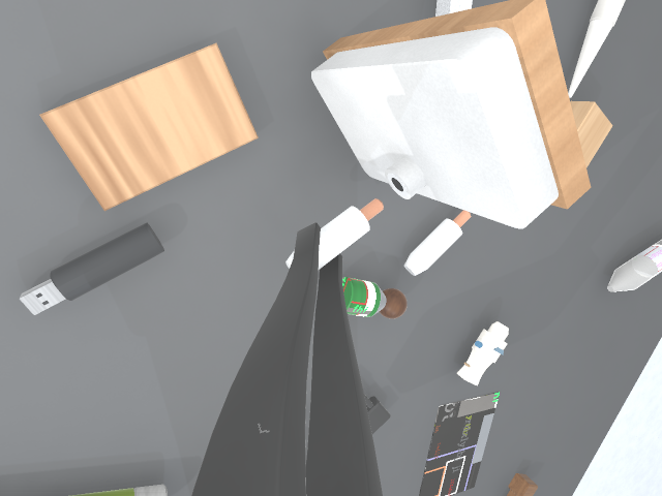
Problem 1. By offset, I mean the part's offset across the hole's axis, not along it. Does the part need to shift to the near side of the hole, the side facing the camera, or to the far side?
near

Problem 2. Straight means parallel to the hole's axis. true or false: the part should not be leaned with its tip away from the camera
true

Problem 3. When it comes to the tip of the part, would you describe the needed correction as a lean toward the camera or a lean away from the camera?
Toward

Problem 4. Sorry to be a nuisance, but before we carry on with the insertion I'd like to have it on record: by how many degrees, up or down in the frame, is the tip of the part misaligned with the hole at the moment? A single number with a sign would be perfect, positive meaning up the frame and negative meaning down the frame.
-2.5°

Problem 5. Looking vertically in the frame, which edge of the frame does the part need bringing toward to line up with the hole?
The top edge
